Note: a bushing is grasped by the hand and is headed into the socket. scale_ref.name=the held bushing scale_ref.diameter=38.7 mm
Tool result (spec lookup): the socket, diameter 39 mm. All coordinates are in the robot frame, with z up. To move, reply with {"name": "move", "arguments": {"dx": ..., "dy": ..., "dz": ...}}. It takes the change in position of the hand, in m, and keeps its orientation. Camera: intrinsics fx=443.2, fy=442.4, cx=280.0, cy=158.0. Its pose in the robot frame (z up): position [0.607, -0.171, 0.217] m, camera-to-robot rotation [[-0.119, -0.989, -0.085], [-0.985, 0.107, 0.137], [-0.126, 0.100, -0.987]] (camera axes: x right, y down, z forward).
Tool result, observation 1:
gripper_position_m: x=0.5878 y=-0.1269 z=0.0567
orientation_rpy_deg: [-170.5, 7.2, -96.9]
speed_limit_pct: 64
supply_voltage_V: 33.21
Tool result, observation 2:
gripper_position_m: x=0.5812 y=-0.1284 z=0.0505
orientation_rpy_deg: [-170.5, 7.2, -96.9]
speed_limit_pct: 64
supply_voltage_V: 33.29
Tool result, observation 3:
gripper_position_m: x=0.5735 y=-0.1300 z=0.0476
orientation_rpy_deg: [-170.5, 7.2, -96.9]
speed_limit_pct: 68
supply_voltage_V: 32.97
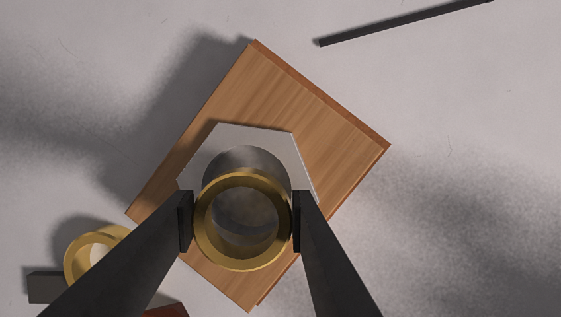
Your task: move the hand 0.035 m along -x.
{"name": "move", "arguments": {"dx": -0.0350, "dy": 0.0000, "dz": 0.0000}}
